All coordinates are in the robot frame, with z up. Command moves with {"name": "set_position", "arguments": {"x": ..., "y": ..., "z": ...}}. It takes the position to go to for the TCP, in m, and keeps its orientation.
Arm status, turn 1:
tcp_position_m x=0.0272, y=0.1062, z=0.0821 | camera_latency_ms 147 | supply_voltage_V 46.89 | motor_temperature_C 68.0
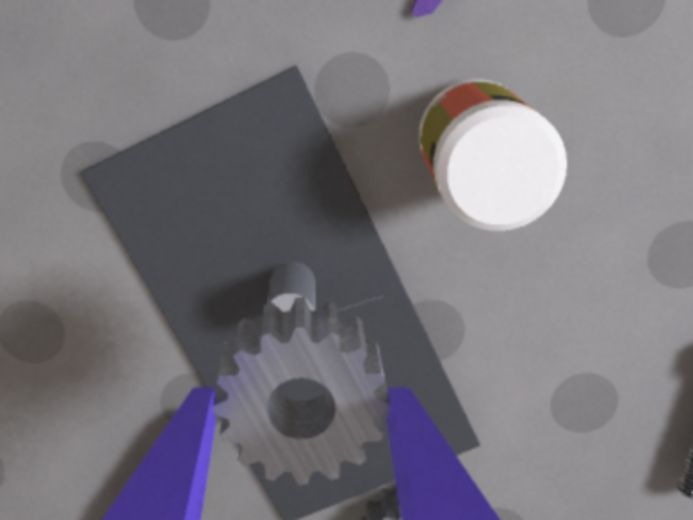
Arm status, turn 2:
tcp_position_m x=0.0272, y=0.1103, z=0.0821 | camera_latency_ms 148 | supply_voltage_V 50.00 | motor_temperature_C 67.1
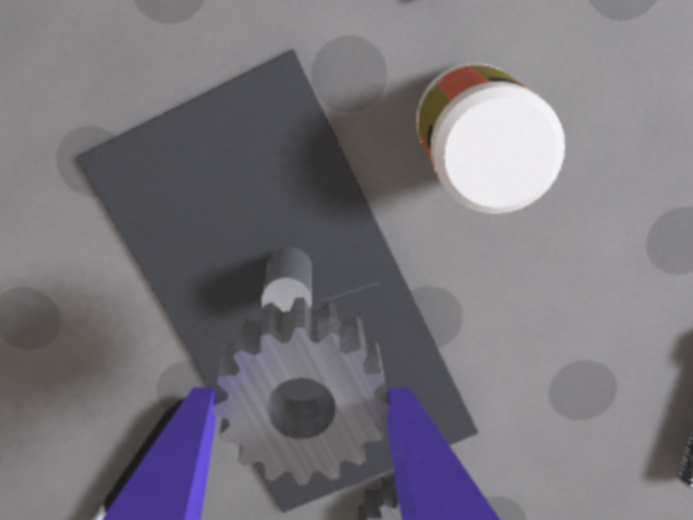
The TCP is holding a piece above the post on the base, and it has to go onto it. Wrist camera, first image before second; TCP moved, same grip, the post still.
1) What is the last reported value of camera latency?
148 ms

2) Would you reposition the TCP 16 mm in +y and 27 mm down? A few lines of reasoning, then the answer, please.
Now at x=0.0272, y=0.1103, z=0.0821
Move by x=0.0000, y=0.0160, z=-0.0270
x: 0.0272 + 0.0000 = 0.0272
y: 0.1103 + 0.0160 = 0.1263
z: 0.0821 - 0.0270 = 0.0551
Answer: {"name": "set_position", "arguments": {"x": 0.0272, "y": 0.1263, "z": 0.0551}}

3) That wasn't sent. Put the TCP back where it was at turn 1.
{"name": "set_position", "arguments": {"x": 0.0272, "y": 0.1062, "z": 0.0821}}
